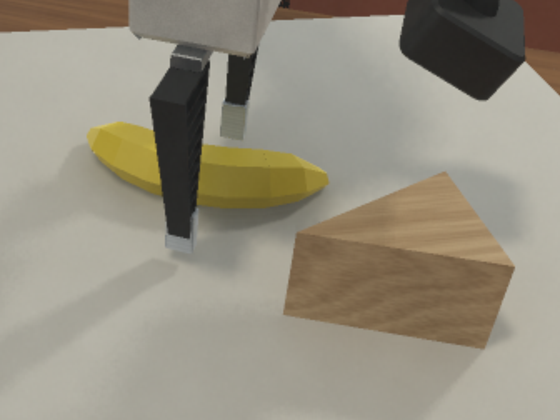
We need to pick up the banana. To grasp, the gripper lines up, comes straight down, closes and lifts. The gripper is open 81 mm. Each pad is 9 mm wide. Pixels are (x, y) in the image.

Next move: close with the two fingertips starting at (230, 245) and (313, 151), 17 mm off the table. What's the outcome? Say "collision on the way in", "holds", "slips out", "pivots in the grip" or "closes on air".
slips out
